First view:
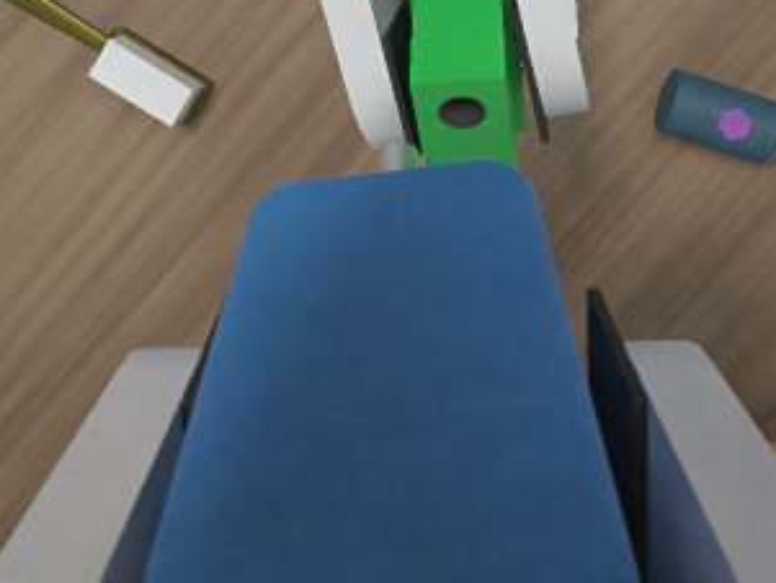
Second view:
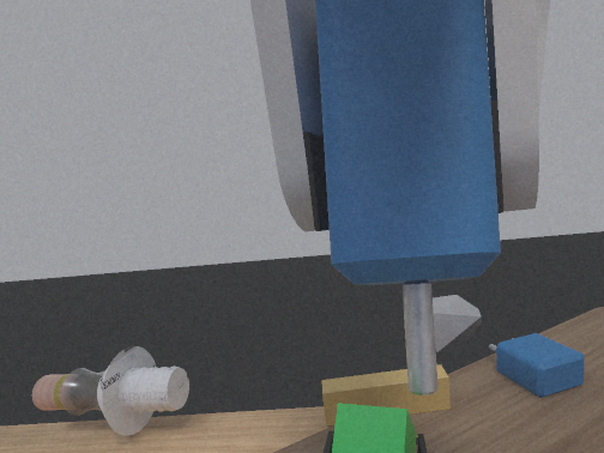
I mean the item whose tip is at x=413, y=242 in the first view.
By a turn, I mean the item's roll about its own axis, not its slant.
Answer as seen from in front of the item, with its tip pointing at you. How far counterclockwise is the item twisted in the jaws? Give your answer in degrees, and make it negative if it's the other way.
-7
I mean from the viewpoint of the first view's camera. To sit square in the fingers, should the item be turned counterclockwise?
No
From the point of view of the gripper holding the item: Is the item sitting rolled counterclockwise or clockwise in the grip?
Counterclockwise
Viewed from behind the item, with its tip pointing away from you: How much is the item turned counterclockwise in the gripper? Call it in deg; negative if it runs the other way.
7
